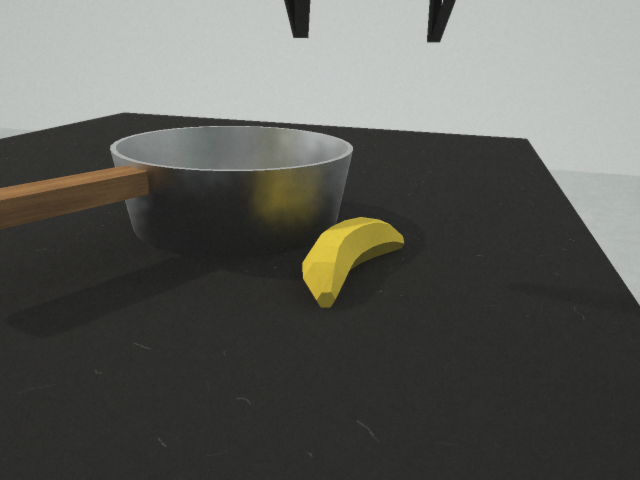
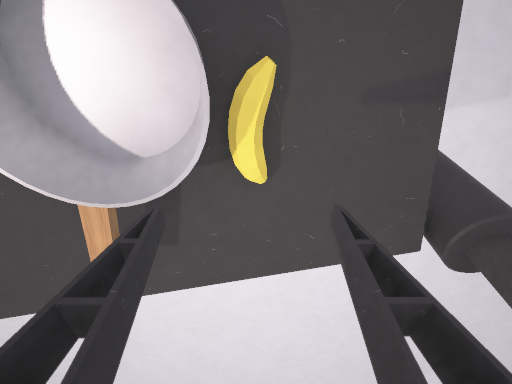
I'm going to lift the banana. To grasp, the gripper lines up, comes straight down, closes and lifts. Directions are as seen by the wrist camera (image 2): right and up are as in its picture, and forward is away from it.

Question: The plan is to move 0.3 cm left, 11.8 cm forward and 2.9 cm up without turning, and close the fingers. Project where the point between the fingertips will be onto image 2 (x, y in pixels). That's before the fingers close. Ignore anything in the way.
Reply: [248, 170]

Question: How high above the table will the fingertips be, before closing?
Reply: 1.6 cm

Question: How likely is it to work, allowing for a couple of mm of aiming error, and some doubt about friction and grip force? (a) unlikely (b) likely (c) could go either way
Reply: c
